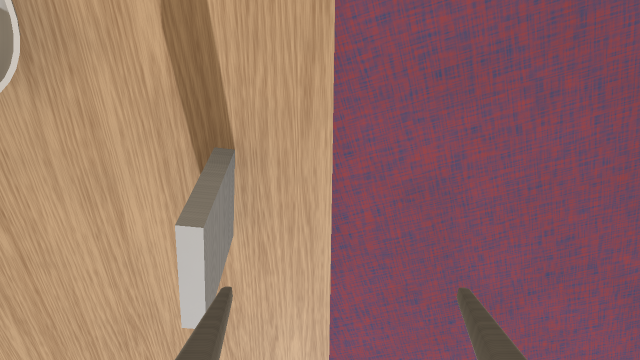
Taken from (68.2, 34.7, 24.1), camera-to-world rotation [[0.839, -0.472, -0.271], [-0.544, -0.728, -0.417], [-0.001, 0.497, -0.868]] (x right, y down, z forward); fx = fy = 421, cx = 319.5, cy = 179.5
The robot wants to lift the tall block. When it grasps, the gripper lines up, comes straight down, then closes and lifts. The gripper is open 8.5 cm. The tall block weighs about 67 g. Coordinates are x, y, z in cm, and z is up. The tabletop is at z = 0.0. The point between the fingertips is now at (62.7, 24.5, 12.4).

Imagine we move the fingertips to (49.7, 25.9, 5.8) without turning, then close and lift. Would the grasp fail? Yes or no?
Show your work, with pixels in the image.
Open fingertips: (63, 284) and (209, 284)
Their height above the table: 5.8 cm
Way in: a finger hits the tall block at (203, 314).
Answer: Yes

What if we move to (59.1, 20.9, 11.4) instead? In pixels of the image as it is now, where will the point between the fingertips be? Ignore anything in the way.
(316, 356)

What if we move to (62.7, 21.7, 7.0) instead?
(365, 248)
